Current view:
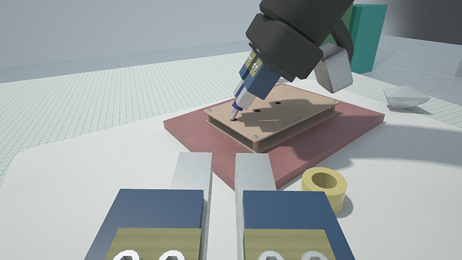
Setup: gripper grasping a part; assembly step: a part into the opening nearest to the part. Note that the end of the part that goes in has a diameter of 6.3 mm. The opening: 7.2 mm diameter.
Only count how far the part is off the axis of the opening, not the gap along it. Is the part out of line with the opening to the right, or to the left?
left
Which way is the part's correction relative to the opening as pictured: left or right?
Right
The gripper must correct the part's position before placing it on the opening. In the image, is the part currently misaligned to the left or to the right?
To the left
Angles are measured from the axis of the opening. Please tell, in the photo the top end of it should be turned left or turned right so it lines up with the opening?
left
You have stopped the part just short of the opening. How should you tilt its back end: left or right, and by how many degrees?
Left, 30°
